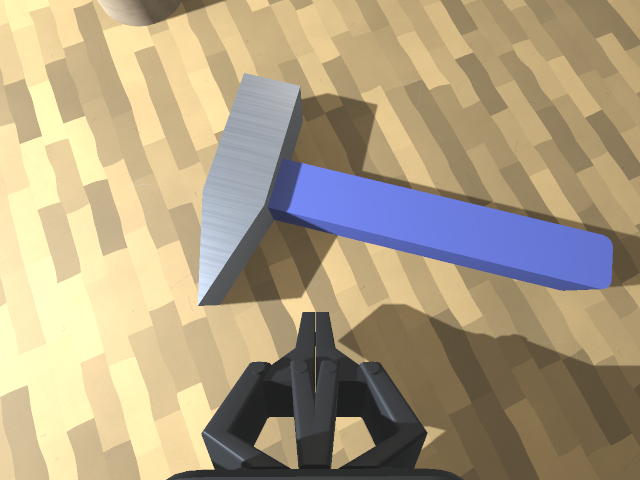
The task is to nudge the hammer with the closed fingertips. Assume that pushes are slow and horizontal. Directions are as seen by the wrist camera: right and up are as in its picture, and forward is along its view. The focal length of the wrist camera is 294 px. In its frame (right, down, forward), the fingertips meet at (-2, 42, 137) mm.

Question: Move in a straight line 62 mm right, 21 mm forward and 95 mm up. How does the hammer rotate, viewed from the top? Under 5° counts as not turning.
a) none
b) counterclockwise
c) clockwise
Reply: b
